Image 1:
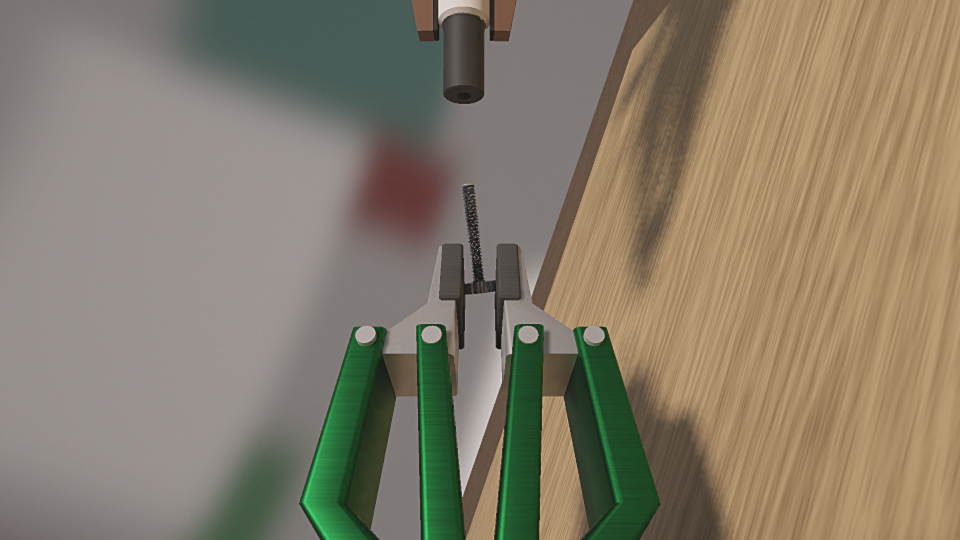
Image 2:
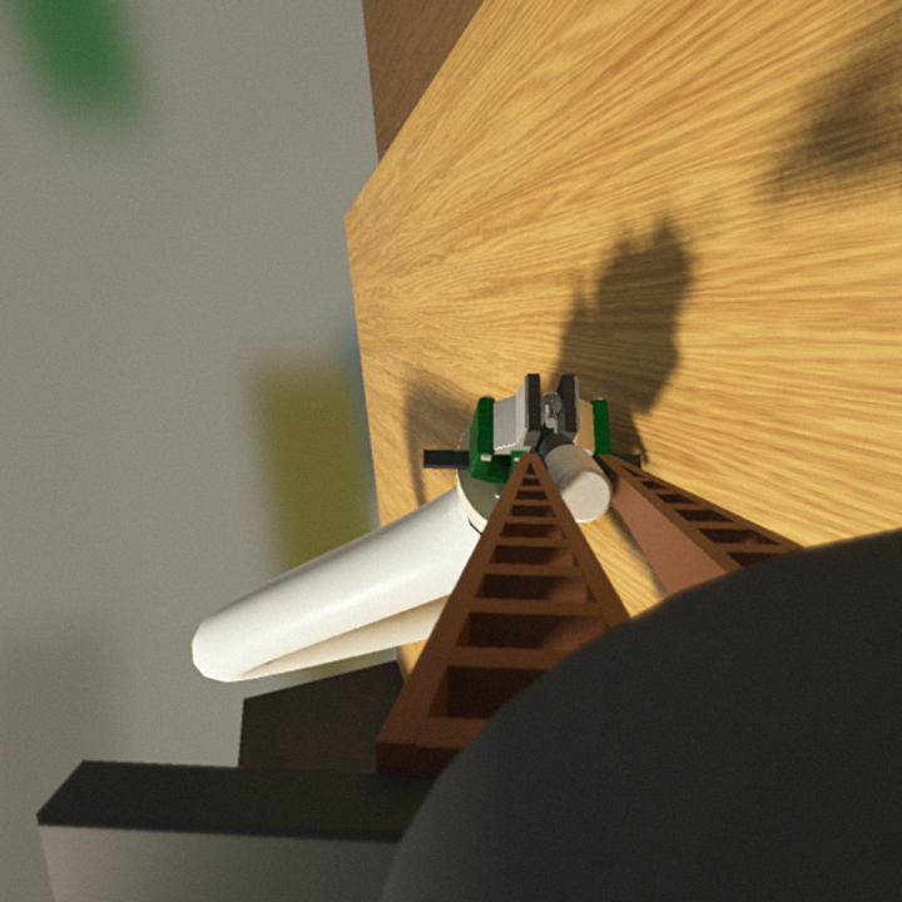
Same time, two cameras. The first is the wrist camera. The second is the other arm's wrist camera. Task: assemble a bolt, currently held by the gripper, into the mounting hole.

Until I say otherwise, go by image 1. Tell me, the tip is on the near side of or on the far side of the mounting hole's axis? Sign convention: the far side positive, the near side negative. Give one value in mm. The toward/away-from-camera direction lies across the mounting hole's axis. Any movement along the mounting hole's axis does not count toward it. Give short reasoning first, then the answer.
Image 1: tip at (467, 184), mounting hole at (463, 95)
Image 2: tip at (551, 423), mounting hole at (557, 450)
Let g be the gap along the axis, d the offset away from image 1's camera, and s the offset to the right in image 1
s ≈ 1.2 mm
In image 1 it looks 23.9 mm out along the axis: 0.91 g + 0.42 d = 23.9
In image 2 it looks 9.8 mm out along the axis: 0.29 g + 0.83 d - 0.49 s = 9.8
Solving: g = 24.4 mm, d = 4.0 mm
=> 4.0
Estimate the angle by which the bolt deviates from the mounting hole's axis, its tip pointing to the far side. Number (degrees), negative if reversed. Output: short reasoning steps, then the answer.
If it were straight, the bolt would be seen about 75° from end-on
It's seen about 80° from end-on
Its rear end leans 80 - 75 = 5° to the far side, so its tip points to the near side
=> -5
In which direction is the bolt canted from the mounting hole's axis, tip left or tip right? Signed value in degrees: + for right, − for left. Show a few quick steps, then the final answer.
Tip at (467, 184)
30 mm back along its center line: (479, 288)
If it were straight, that would be at (467, 289)
The difference has a component of 12.4 px right
At about 3.51 px/mm, that's 12.4 / 3.51 = 3.5 mm
Its rear end leans asin(3.5 / 30) = 7° that way, so its tip points left
=> -7
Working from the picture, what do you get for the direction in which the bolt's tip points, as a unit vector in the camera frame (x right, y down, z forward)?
[-0.12, -0.99, -0.01]
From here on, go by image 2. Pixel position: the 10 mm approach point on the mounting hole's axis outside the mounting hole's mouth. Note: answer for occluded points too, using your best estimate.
(552, 443)
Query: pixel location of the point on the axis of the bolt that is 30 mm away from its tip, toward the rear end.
(550, 403)
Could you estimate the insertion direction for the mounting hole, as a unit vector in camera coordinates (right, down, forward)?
[-0.04, 0.25, -0.97]
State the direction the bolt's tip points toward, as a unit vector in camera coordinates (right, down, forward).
[-0.16, 0.33, -0.93]
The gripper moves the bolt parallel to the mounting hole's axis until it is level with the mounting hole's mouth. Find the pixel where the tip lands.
(561, 438)
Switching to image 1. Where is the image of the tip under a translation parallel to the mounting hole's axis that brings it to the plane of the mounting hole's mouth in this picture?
(468, 102)
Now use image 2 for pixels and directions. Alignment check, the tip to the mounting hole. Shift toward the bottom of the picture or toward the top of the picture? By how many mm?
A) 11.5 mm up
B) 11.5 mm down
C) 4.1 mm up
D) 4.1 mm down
D
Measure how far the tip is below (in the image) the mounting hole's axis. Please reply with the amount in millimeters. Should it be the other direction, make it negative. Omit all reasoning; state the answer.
-4.1
